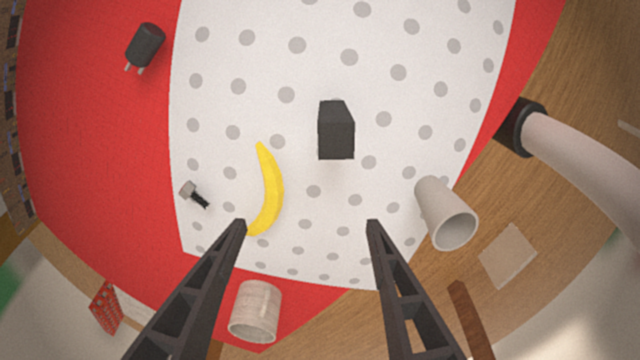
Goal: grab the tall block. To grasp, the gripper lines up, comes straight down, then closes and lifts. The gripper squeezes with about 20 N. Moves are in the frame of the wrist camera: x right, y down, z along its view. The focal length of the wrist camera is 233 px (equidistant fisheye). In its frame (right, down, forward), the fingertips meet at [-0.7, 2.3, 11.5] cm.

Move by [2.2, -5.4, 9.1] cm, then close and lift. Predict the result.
It's held firmly, and lifts cleanly.

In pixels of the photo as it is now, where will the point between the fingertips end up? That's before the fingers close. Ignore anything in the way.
[336, 145]

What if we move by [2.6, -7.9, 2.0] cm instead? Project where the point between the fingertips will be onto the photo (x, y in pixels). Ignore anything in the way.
[350, 88]

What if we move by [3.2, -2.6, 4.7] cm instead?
[355, 174]

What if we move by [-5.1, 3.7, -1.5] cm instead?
[206, 296]

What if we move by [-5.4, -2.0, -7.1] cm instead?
[98, 188]
